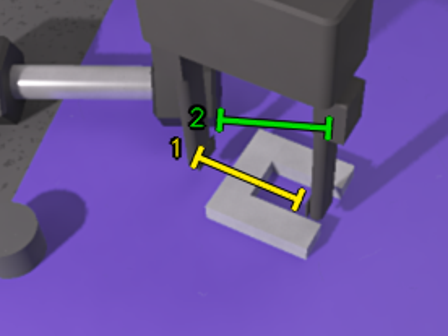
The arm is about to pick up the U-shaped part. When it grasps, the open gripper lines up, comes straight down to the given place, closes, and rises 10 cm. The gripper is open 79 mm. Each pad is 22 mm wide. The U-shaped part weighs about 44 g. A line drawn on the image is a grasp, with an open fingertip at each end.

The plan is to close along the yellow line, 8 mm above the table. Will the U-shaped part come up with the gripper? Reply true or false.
true
